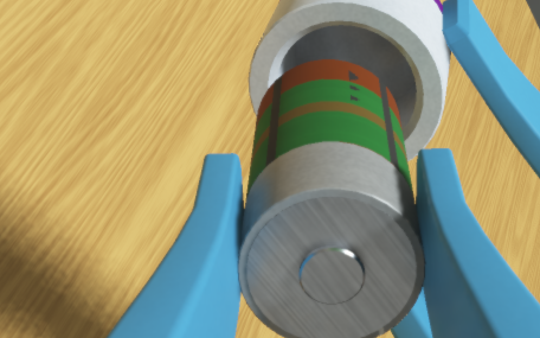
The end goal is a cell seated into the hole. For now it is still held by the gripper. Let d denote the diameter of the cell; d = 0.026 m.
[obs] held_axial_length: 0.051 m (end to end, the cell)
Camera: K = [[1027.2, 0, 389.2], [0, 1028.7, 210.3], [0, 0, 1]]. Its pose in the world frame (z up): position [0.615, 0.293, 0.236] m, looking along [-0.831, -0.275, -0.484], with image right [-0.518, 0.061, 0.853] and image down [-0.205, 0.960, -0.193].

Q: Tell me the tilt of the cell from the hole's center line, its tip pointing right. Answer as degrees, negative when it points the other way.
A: -8
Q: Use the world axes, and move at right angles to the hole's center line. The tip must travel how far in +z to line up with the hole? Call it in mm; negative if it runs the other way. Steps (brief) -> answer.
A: Move right ≈ 1.2 mm, along [-0.62, 0.32, 0.72]
Move away from the camera ≈ -2.3 mm, along [-0.47, 0.58, -0.67]
z: 1.2 × 0.72 + -2.3 × -0.67 = 2.4 mm
=> 2.4
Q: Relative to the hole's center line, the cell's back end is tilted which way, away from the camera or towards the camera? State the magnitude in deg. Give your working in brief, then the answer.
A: Tip at (328, 127)
50 mm back along its center line: (332, 272)
If it were straight, that would be at (273, 299)
The difference has a component of 38.7 px towards the camera
At about 5.6 px/mm, that's 38.7 / 5.6 = 6.9 mm
Its back end leans asin(6.9 / 50) = 8° that way, so its tip points away from the camera
=> towards, 8 deg
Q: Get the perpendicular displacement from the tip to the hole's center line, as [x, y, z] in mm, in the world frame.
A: [0.4, -1.0, 2.4]
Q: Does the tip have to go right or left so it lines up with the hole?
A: right
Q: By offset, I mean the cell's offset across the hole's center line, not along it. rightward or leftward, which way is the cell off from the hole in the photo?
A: leftward
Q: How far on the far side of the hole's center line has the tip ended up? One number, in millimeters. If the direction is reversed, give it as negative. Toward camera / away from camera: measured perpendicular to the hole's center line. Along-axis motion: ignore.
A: 2.3
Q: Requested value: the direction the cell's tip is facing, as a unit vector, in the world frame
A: [-0.60, -0.70, -0.39]
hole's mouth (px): (345, 94)
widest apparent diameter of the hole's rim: 142 px
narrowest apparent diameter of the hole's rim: 124 px
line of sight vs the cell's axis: 24 deg
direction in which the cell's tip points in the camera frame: [-0.06, -0.47, 0.88]
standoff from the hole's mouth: 9.4 mm
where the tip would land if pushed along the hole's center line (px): (336, 102)
